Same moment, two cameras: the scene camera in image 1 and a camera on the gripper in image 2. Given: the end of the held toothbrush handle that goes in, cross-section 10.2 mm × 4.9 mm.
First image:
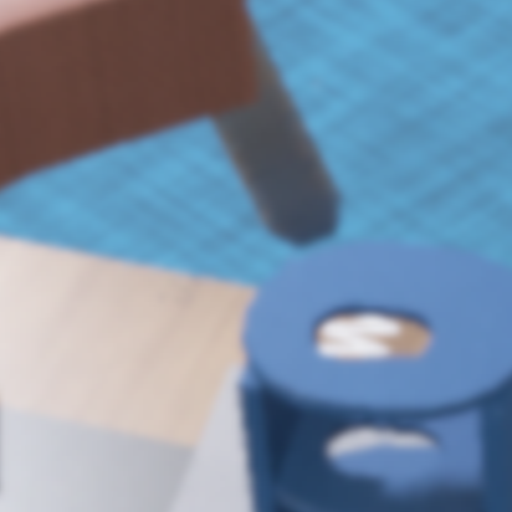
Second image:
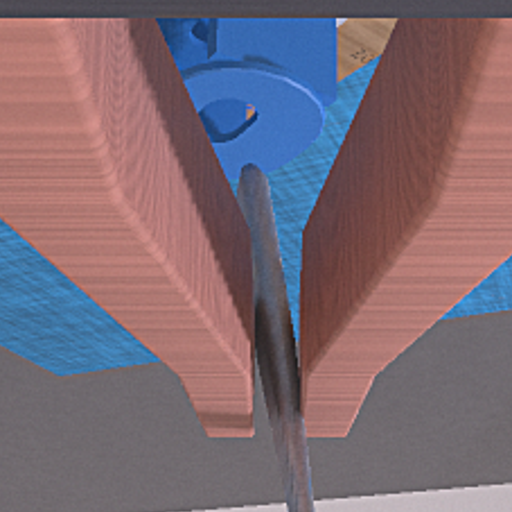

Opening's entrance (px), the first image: (372, 333)
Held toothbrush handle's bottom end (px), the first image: (315, 236)
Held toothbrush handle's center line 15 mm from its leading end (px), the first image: (268, 143)
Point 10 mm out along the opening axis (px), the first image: (366, 271)
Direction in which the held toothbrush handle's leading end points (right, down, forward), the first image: [0.37, 0.72, 0.59]
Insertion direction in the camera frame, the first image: [0.08, 0.74, 0.66]
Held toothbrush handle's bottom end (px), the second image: (248, 176)
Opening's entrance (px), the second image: (222, 121)
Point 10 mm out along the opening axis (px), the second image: (221, 171)
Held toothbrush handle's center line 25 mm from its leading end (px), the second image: (266, 289)
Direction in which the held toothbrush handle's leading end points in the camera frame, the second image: [-0.13, -0.85, 0.51]
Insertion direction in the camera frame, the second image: [0.00, -0.96, 0.26]
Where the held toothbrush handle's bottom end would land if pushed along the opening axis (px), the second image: (248, 107)
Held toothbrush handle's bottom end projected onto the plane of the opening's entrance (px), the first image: (324, 320)
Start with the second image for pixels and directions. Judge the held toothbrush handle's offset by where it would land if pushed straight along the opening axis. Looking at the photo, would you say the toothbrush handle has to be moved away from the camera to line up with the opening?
Yes
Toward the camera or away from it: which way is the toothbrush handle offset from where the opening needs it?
Toward
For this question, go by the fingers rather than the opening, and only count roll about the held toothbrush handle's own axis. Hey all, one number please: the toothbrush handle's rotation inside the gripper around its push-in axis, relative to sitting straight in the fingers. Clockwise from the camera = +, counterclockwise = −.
10.4°
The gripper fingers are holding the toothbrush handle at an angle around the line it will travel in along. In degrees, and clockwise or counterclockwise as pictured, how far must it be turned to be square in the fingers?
10.4 degrees, counterclockwise
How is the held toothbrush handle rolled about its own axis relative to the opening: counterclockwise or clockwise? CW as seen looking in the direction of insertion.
Counterclockwise
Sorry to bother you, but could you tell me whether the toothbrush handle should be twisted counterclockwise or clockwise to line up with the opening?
Clockwise
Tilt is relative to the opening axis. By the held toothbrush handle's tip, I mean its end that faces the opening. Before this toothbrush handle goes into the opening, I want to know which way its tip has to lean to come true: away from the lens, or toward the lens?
Toward the lens
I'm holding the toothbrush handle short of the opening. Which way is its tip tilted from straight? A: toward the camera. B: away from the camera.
B
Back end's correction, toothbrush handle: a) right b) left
b
